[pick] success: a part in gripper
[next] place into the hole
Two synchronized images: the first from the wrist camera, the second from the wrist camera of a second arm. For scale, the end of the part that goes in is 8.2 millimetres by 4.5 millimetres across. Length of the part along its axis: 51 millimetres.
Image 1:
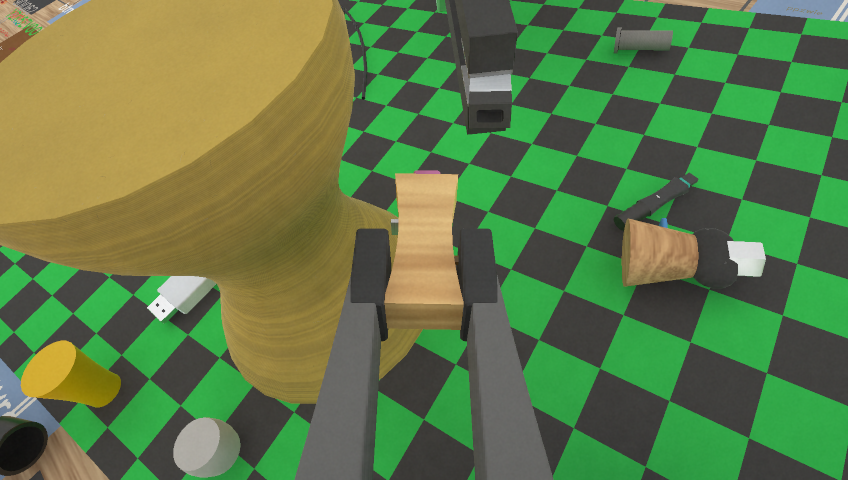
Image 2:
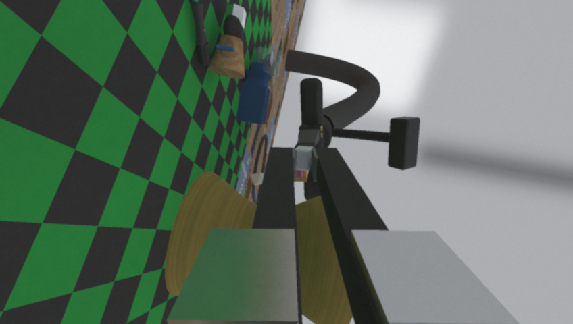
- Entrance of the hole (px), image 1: x=489, y=116
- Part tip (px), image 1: x=426, y=175
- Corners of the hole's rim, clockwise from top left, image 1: x=476, y=109, x=503, y=109, x=503, y=122, x=476, y=122
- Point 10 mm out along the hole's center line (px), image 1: x=489, y=135
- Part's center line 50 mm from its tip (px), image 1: x=423, y=314
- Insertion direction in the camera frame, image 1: [0.09, -0.76, 0.65]
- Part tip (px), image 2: x=298, y=173
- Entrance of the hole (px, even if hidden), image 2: x=306, y=154
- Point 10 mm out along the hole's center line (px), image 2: x=307, y=152
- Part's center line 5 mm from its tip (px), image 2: x=299, y=171
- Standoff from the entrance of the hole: 20.0 mm
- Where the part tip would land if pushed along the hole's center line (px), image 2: x=294, y=179
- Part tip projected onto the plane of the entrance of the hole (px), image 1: x=432, y=135
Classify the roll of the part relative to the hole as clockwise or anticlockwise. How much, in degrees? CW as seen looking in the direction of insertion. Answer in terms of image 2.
Clockwise, 5°
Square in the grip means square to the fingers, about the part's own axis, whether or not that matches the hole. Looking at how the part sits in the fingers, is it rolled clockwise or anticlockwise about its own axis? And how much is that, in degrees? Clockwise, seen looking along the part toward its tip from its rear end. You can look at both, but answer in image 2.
0°
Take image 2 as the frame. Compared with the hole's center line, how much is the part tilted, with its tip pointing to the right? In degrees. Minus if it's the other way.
-2
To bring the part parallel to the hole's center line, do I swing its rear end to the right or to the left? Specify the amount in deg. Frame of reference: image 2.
Left, 2°
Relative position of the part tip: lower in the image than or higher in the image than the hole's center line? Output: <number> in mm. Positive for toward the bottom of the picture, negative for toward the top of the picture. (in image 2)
+18.5
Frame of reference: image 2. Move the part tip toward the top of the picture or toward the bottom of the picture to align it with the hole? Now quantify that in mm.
Up, 18.5 mm
